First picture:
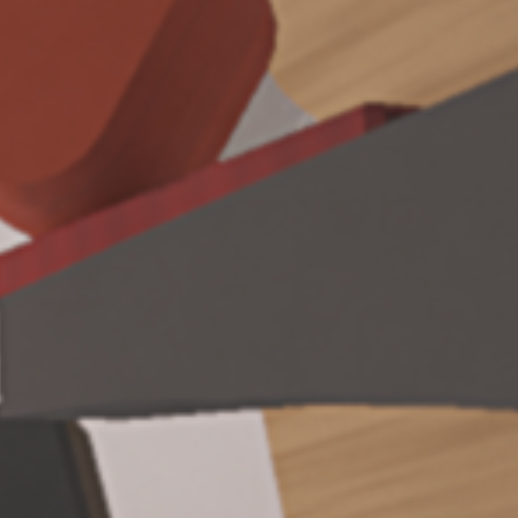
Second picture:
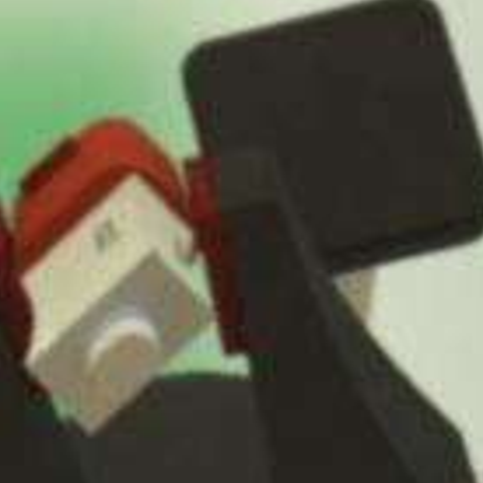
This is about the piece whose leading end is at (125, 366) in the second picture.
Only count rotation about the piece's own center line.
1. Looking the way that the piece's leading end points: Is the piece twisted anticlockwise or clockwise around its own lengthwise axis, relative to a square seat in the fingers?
clockwise
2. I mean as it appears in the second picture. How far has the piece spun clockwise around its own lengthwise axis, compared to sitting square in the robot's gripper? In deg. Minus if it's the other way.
-32
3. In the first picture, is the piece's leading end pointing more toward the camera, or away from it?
away
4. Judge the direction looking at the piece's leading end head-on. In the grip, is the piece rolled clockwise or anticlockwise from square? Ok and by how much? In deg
anticlockwise, 32°
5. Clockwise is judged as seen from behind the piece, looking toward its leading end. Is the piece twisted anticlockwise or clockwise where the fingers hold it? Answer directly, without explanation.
clockwise
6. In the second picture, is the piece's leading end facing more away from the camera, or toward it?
toward
